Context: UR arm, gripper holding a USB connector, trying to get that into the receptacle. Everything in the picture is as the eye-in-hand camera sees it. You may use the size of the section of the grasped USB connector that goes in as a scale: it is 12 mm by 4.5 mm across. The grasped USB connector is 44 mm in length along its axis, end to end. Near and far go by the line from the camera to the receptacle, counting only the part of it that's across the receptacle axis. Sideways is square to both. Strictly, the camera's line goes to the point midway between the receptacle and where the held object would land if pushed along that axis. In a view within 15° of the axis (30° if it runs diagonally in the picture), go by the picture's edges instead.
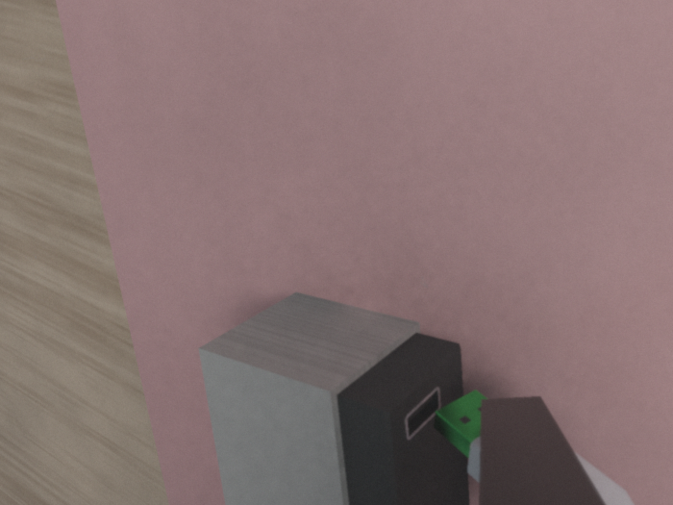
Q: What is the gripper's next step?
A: Tilt the USB connector's back end 19° up in the image and 6° farther from the camera, pivoting on its tip. Shift the USB connector 2.9 mm down in the image and 1.9 mm farther from the camera. Then guide it straight in.
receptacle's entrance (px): (423, 412)
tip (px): (454, 407)
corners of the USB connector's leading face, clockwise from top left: (434, 410), (475, 388), (473, 405), (432, 427)
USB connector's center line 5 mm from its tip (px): (470, 421)
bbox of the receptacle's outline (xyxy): [406, 389, 439, 437]
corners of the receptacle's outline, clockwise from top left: (406, 417), (437, 389), (439, 407), (408, 437)

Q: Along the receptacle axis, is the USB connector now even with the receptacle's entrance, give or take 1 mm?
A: no
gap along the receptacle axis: 8.0 mm
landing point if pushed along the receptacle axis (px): (423, 398)
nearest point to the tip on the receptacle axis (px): (454, 422)
